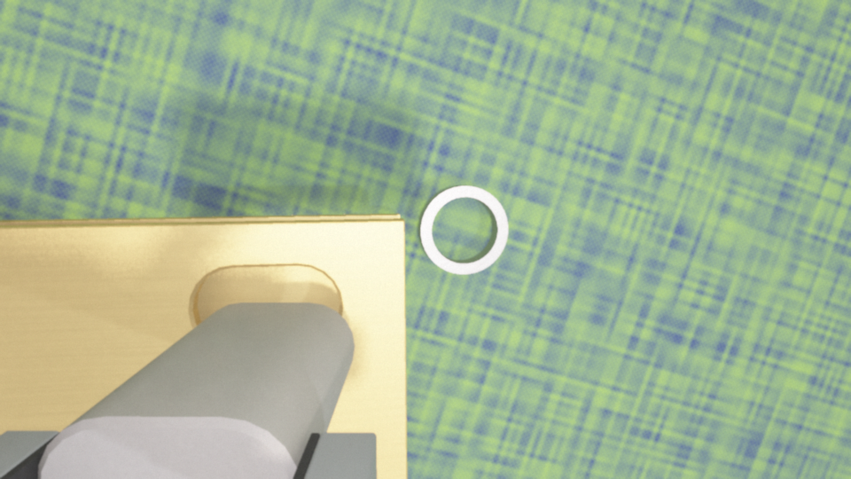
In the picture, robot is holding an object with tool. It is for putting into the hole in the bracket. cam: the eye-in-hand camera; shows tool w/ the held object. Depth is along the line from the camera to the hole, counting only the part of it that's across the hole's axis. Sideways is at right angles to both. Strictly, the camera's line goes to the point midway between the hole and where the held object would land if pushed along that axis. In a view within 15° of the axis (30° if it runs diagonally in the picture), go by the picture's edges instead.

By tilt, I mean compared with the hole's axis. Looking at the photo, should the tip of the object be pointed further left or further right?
It should be pointed further left.

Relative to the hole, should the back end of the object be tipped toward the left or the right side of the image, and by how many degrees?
Toward the right side, 7 degrees

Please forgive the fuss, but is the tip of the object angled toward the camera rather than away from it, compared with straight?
Yes

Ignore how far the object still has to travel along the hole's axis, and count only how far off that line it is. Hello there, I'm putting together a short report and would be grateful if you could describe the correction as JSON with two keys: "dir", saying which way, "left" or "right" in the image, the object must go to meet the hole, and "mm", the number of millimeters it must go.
{"dir": "left", "mm": 7}

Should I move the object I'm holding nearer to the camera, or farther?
I should move it nearer.
